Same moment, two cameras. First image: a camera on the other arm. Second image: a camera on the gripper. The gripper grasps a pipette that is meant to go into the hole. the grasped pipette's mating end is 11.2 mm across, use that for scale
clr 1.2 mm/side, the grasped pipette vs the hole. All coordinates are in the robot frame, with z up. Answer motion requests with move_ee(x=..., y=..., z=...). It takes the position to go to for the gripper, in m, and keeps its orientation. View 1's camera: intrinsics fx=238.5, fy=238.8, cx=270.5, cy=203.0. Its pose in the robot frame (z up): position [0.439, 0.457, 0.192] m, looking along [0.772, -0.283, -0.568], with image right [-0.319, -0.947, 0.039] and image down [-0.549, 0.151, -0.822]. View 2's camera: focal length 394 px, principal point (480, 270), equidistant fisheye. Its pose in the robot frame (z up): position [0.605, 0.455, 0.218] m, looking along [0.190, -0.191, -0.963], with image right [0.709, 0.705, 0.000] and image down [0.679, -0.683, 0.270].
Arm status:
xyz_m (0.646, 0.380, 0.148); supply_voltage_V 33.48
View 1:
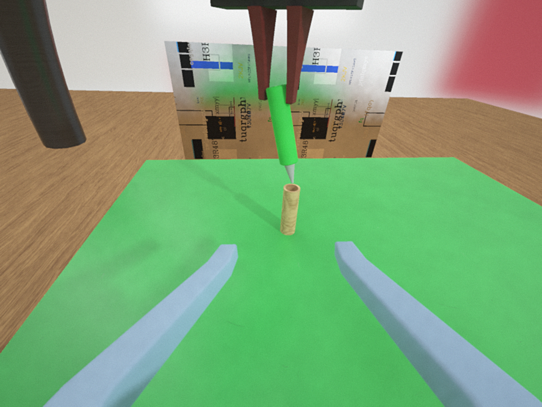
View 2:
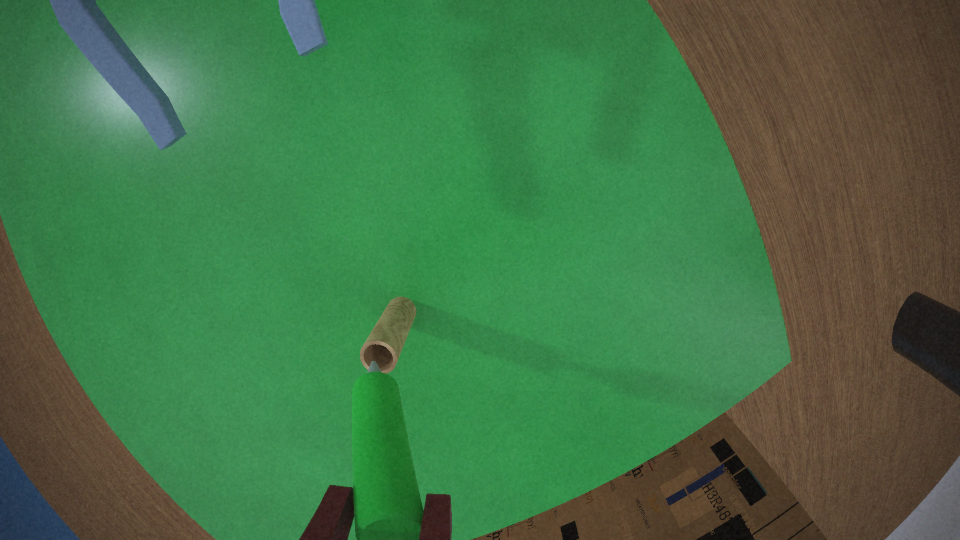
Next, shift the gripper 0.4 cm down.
move_ee(x=0.646, y=0.380, z=0.144)
